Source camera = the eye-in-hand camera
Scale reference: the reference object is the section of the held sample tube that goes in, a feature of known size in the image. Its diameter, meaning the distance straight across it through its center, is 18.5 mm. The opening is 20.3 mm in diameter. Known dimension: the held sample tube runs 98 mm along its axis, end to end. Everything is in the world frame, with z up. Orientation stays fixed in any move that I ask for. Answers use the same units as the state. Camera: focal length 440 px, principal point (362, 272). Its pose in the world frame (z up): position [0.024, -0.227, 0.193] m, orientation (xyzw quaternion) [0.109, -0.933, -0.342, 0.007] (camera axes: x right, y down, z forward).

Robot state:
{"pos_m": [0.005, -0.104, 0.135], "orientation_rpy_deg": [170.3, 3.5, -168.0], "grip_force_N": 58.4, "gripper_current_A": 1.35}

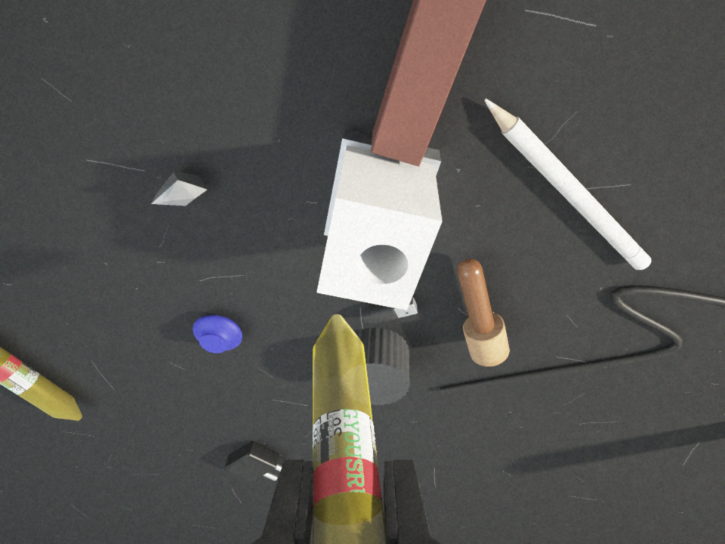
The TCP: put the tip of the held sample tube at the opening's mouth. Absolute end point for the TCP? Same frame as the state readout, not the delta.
[-0.009, -0.123, 0.119]
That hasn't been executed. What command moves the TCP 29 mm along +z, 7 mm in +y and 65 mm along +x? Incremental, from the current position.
[0.065, 0.007, 0.029]
